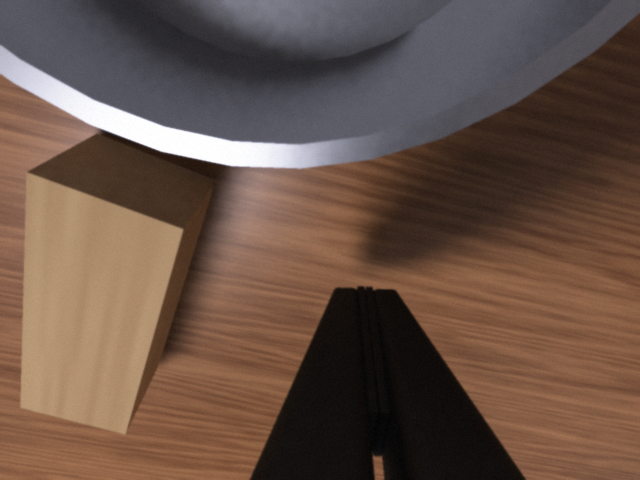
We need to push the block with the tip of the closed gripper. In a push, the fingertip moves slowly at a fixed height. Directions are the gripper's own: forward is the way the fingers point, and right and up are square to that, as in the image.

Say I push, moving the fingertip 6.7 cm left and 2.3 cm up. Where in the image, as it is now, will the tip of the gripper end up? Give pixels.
[61, 212]

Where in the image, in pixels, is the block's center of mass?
[112, 300]

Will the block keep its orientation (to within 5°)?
No
